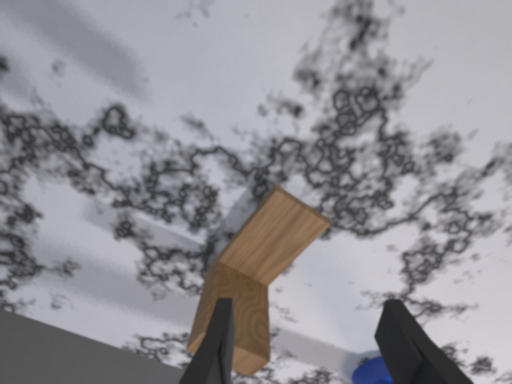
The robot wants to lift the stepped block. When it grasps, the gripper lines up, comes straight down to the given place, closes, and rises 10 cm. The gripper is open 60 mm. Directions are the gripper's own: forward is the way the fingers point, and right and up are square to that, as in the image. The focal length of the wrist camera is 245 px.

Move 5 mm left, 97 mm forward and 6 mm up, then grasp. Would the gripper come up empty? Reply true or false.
true

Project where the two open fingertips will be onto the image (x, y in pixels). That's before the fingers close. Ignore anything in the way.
(239, 196) and (318, 196)
